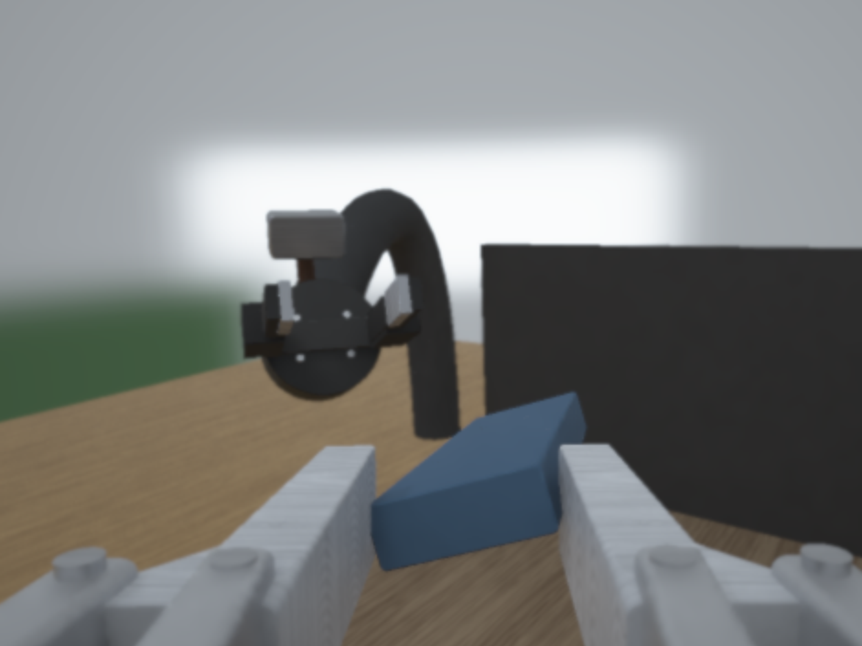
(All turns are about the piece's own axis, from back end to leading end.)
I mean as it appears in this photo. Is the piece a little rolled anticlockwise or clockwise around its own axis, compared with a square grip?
Anticlockwise
